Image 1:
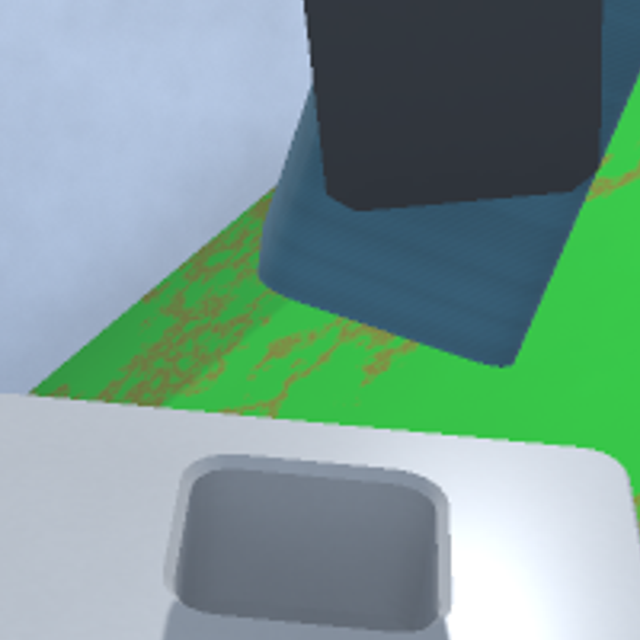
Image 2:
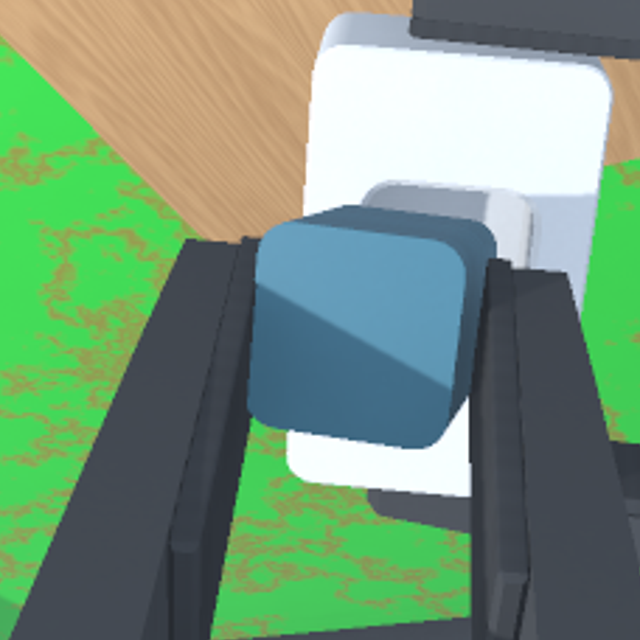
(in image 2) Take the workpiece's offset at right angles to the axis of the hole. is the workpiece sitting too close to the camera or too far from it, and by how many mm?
too close to the camera, 3.6 mm
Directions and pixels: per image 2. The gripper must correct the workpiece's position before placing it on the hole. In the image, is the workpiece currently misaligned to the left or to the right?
To the left
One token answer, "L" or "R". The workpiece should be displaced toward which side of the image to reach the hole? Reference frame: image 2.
R
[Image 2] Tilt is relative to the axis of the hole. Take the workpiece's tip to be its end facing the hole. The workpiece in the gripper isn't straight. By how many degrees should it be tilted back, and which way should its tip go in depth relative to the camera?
15°, tip toward the camera
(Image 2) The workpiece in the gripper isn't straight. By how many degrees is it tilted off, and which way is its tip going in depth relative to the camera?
15°, tip away from the camera
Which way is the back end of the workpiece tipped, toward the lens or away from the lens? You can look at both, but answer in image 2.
Toward the lens
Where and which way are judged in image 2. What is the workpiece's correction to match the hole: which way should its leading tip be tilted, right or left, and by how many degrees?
Left, 9 degrees
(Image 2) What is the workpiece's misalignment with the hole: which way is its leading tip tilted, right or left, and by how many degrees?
Right, 9 degrees
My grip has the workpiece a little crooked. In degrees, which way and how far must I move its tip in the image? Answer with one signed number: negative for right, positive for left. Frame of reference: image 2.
9°
